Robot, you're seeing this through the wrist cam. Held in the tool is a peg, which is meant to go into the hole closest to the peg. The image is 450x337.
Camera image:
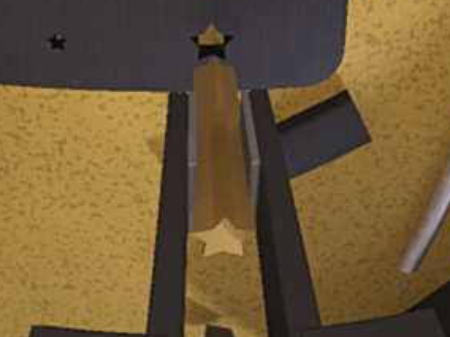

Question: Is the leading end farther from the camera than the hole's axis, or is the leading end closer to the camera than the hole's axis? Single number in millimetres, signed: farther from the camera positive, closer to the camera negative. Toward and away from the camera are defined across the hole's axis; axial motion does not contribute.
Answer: -0.1

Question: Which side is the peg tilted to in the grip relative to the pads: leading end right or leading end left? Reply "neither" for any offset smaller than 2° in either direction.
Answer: neither

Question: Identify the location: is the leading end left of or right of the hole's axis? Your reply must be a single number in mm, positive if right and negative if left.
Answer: 0.0
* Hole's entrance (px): [211, 43]
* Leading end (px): [213, 73]
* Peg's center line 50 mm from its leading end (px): [223, 223]
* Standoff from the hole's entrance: 16.1 mm
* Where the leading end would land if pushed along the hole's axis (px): [211, 43]
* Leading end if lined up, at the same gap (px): [213, 73]
